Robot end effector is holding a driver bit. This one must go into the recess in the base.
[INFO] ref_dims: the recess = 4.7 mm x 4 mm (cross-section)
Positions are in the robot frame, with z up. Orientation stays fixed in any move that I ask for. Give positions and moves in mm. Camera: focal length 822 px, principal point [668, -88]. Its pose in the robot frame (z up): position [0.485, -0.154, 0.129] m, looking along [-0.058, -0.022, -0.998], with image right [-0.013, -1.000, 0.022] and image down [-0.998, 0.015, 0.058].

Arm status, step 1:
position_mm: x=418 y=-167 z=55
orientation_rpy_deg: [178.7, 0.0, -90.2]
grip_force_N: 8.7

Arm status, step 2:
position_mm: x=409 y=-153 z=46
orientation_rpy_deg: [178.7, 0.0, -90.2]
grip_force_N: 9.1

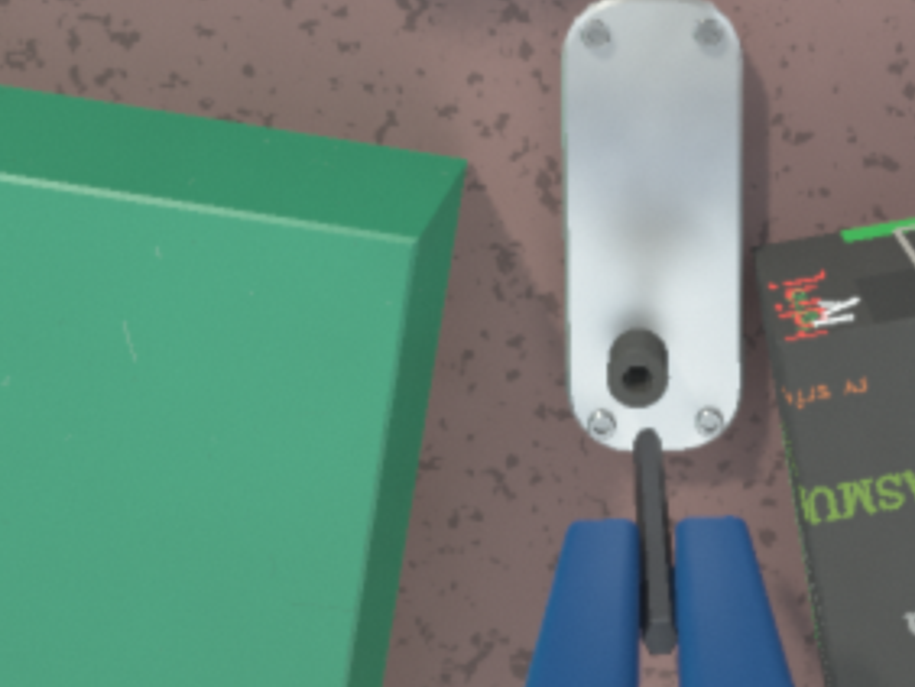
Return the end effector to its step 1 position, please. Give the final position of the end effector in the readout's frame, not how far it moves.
x=418 y=-167 z=55
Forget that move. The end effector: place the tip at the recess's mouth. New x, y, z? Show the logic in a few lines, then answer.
Now at x=409 y=-153 z=46
Move by x=1 y=1 z=-12
x: 409 + 1 = 410
y: -153 + 1 = -152
z: 46 - 12 = 34
=> x=410 y=-152 z=34
